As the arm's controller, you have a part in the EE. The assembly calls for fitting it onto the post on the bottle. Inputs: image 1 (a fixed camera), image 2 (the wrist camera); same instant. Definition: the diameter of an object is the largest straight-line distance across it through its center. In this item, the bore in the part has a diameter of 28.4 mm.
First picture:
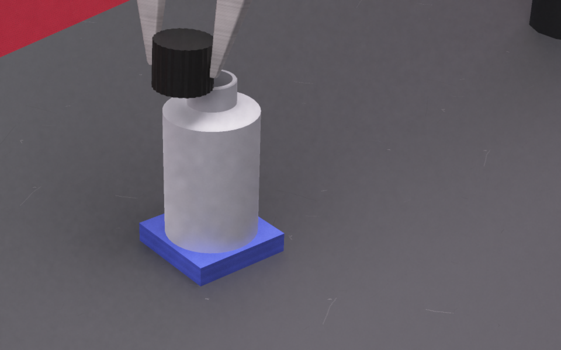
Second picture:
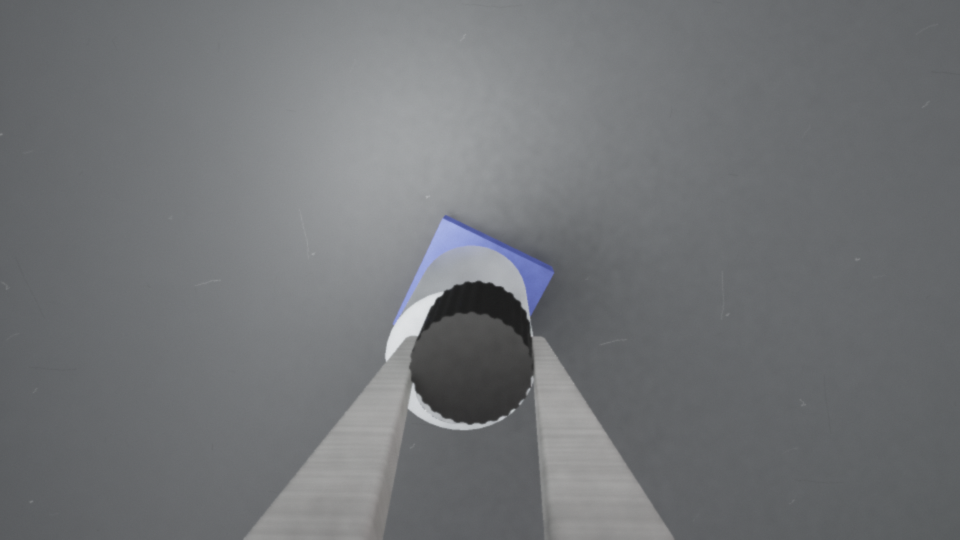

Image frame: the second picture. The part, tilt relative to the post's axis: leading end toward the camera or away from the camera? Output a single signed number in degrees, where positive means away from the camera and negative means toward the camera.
-3
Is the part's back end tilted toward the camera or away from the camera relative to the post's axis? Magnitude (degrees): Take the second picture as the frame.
3° away
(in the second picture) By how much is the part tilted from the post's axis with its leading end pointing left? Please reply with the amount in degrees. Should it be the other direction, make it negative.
-1
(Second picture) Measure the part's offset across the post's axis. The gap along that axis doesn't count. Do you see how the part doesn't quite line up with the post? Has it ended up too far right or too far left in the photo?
It's ended up too far right.
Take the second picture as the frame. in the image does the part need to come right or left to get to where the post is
left
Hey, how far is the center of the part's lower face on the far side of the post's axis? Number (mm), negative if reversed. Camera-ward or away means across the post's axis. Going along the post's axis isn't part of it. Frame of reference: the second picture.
-20.6
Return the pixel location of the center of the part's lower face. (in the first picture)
(182, 86)
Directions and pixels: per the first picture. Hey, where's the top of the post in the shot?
(211, 78)
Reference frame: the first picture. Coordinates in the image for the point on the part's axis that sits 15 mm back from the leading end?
(183, 59)
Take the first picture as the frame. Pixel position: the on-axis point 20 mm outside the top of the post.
(211, 43)
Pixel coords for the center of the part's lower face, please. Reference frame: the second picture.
(477, 330)
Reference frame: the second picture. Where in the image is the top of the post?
(456, 386)
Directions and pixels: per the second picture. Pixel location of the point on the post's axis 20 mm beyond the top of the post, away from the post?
(450, 418)
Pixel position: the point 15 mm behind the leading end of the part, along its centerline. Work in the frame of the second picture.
(474, 351)
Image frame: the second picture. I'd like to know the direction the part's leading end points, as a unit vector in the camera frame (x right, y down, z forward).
[0.06, -0.28, 0.96]
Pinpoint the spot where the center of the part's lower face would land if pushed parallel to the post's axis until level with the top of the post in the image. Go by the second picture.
(477, 328)
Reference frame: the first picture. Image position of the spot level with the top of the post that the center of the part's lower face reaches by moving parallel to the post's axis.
(182, 89)
